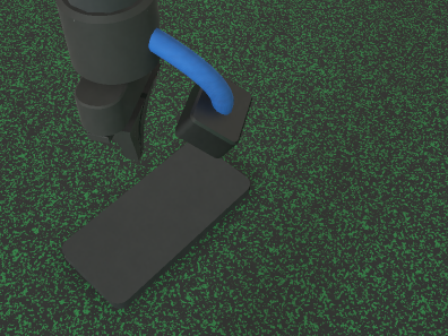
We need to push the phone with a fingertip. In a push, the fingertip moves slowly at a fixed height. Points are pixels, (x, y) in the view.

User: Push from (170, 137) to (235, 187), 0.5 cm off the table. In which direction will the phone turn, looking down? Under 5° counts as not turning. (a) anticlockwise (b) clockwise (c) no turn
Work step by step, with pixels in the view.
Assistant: In the view, it goes mostly right.
The center of mass is at (160, 217).
The push's line passes above the center of mass.
Pushing right, above the center of mass, turns it clockwise.
Answer: b
